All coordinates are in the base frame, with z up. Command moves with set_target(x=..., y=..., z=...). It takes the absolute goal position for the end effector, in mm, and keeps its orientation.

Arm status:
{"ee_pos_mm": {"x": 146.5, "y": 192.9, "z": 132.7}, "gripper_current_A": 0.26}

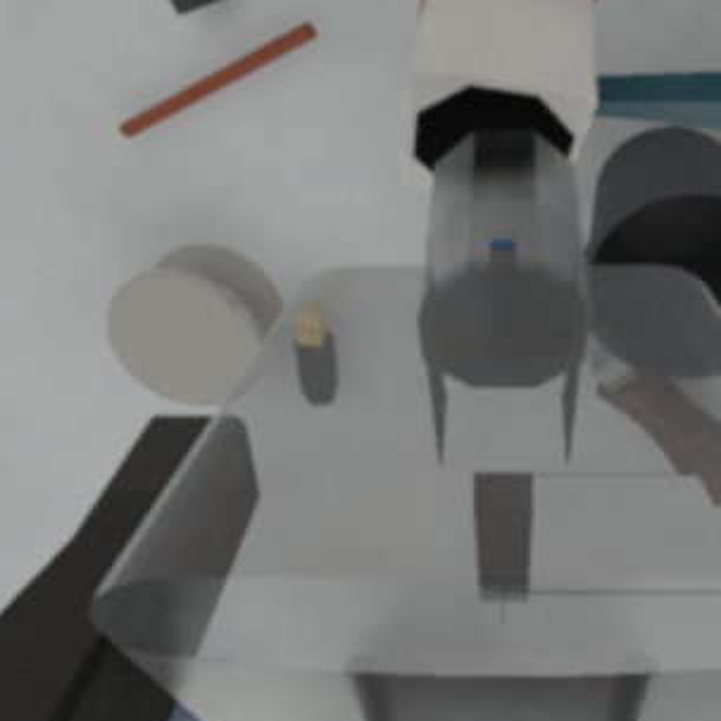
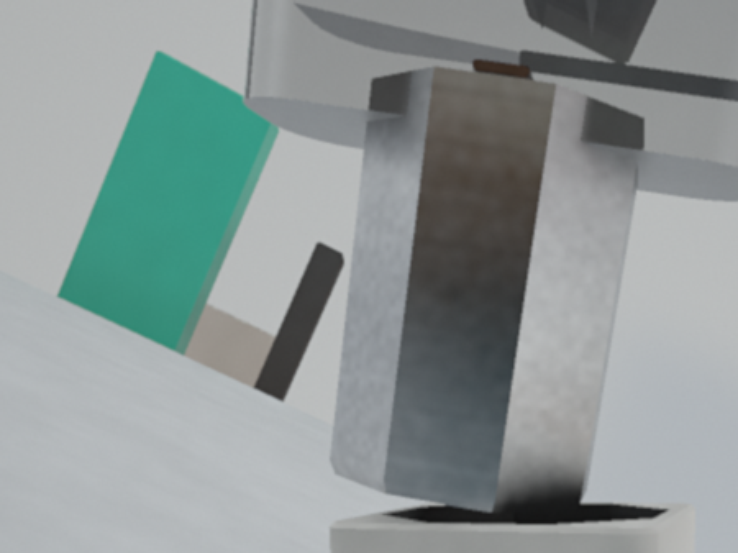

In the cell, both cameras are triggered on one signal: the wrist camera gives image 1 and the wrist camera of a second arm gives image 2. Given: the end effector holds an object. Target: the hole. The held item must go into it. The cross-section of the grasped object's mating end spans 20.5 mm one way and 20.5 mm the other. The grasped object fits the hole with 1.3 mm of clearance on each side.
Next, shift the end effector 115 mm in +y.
set_target(x=146.5, y=307.9, z=132.7)
